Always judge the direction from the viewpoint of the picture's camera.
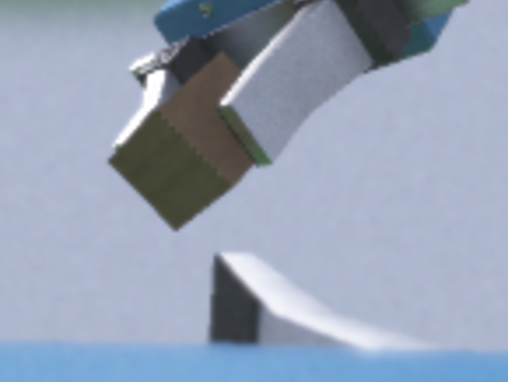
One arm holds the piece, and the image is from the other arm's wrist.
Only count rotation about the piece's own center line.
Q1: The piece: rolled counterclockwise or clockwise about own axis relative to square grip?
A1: Counterclockwise
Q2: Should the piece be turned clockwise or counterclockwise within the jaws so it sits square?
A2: Clockwise
